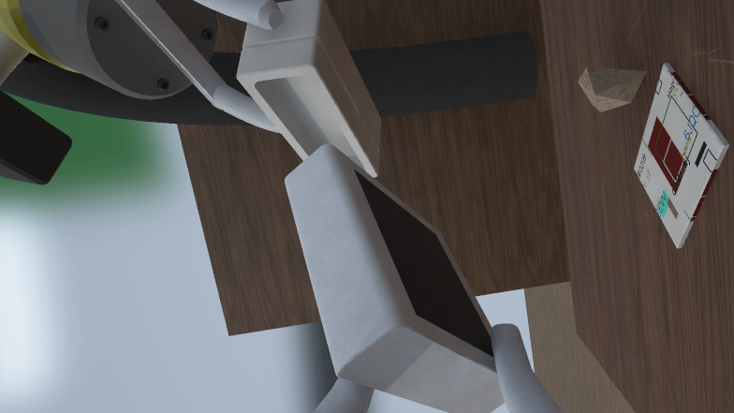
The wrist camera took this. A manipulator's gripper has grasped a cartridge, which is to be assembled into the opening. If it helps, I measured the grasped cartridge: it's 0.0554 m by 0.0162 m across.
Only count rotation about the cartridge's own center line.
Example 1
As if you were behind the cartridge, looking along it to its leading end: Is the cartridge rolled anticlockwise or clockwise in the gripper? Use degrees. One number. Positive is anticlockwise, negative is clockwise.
34

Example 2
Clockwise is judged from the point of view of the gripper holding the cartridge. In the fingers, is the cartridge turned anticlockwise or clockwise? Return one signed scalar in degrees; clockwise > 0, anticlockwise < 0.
-34

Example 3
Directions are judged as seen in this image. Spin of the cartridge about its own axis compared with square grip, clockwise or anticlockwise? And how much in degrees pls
anticlockwise, 34°
